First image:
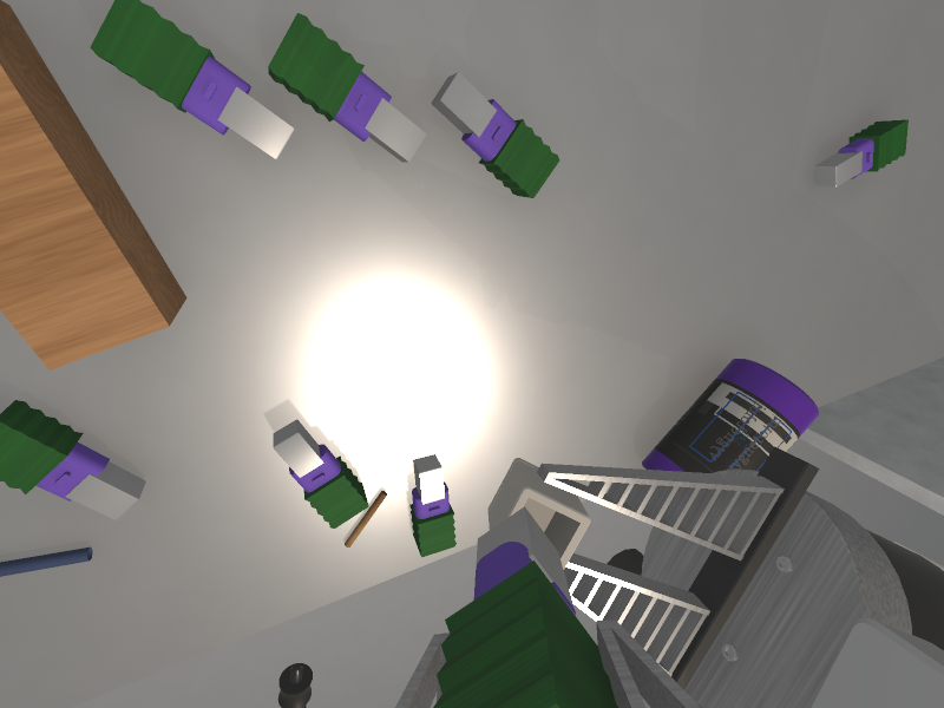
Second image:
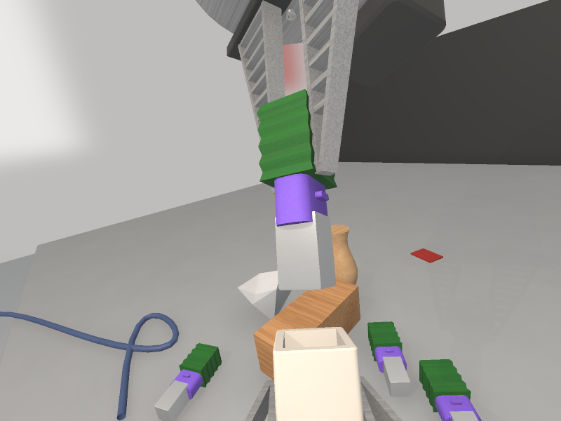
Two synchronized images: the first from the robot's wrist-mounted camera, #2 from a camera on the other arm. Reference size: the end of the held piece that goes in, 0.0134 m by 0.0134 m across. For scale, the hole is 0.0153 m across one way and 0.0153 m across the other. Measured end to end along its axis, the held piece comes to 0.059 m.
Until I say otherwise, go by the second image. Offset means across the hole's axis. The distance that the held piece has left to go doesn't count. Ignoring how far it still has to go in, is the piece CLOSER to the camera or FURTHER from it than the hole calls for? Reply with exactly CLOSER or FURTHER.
FURTHER
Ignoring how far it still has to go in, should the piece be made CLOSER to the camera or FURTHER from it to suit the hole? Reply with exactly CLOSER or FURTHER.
CLOSER
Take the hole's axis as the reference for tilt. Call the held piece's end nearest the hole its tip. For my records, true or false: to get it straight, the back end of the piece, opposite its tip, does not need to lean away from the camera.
True
